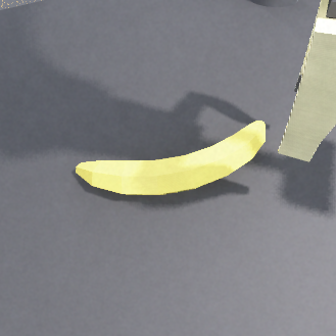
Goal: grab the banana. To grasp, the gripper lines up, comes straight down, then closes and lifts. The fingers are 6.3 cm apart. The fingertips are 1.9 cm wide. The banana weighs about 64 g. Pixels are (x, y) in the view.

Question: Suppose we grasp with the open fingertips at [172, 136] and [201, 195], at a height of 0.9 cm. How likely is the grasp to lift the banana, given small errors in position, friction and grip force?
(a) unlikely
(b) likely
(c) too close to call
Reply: b
